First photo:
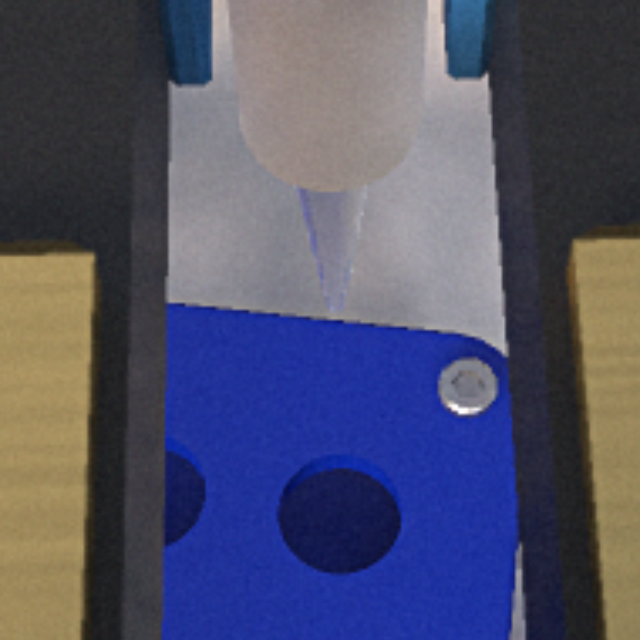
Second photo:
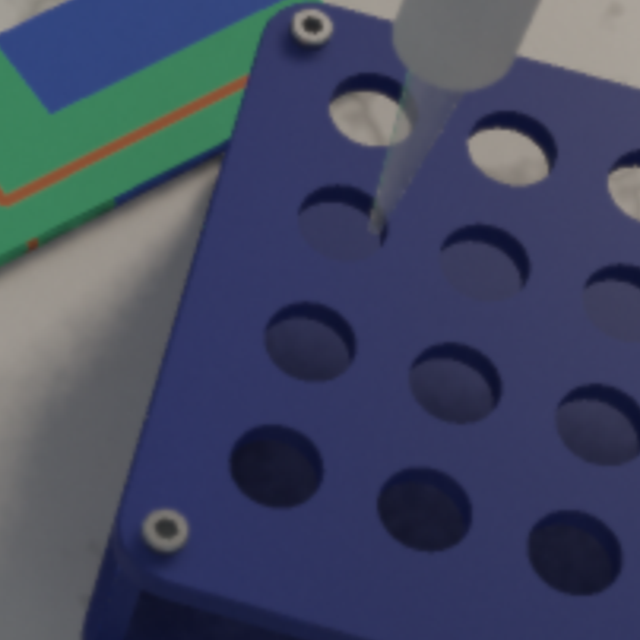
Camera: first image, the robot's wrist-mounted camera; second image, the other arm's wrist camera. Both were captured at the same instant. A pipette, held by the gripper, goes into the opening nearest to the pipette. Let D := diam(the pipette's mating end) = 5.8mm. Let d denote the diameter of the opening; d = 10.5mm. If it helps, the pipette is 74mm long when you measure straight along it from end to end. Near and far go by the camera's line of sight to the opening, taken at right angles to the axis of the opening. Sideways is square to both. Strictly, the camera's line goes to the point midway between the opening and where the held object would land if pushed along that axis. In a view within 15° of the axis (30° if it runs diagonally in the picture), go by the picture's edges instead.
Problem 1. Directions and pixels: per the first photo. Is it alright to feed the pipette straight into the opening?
Yes. It's lined up and straight, so push it straight in.

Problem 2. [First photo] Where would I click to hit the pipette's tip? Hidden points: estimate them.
[335, 304]

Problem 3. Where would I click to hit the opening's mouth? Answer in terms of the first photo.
[340, 513]

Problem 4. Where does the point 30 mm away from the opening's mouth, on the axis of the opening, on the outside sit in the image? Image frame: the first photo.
[336, 378]

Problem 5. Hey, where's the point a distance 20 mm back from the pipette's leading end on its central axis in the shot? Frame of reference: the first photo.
[332, 168]

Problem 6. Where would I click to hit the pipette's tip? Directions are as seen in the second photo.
[374, 228]

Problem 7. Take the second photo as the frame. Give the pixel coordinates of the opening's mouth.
[276, 466]

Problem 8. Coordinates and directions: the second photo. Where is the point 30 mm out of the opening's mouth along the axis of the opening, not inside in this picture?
[338, 319]

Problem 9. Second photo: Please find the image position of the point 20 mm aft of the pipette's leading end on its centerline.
[431, 94]

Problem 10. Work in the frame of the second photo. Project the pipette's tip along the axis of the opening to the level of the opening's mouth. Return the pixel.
[276, 460]

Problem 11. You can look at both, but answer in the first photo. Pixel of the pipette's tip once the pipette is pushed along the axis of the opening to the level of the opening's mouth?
[341, 520]

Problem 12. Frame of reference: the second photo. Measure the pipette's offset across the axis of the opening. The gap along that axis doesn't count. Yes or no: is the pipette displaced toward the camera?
No

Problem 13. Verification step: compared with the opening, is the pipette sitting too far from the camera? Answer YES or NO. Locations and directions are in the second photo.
YES
